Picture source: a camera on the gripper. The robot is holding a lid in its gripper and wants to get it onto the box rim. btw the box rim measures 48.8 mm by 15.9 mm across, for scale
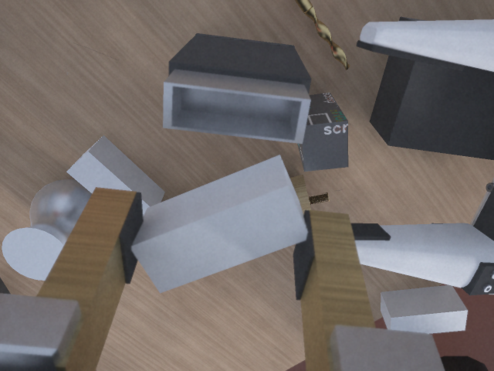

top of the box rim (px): x=235, y=114
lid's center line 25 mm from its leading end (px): x=220, y=241
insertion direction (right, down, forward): [0.01, -0.46, 0.89]
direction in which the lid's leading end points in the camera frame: [-0.03, -0.41, 0.91]
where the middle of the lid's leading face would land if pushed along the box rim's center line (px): x=223, y=199
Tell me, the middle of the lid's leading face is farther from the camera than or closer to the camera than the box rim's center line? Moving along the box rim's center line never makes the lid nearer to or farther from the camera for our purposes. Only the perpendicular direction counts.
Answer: farther
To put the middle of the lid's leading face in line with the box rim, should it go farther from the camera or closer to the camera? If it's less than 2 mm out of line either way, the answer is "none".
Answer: closer
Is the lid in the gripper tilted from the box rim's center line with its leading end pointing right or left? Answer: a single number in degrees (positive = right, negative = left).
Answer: -1.5
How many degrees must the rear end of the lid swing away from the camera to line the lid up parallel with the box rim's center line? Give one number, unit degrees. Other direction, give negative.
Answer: +3.4
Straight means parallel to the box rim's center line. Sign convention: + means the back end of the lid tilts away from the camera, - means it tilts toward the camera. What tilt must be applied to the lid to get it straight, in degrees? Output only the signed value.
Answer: +3.4
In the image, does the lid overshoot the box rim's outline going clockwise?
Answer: No.
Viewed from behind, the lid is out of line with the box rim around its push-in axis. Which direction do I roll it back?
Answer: Clockwise
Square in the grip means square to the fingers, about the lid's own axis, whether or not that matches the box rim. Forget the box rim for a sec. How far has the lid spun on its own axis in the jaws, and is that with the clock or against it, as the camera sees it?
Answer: 29.6 degrees against the clock
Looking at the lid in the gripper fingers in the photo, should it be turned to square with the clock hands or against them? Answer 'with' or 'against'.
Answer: with
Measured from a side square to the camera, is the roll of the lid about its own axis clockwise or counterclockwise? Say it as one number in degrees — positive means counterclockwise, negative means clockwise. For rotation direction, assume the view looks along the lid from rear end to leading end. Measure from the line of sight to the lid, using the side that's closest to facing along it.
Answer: +28.8
